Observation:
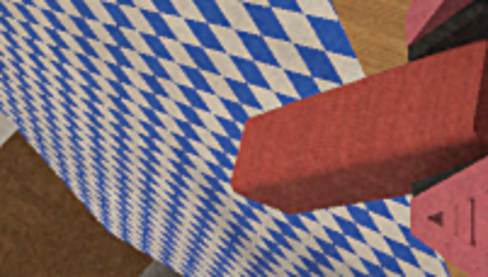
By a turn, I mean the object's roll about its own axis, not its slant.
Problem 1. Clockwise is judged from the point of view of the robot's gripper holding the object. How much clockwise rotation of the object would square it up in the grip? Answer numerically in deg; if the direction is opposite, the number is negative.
-16

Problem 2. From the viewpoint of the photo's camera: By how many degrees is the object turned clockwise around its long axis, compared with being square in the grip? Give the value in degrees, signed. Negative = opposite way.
16

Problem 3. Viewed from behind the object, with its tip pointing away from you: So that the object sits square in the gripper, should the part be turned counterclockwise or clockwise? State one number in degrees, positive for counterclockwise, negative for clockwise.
16

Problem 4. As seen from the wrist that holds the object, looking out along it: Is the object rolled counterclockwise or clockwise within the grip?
Clockwise
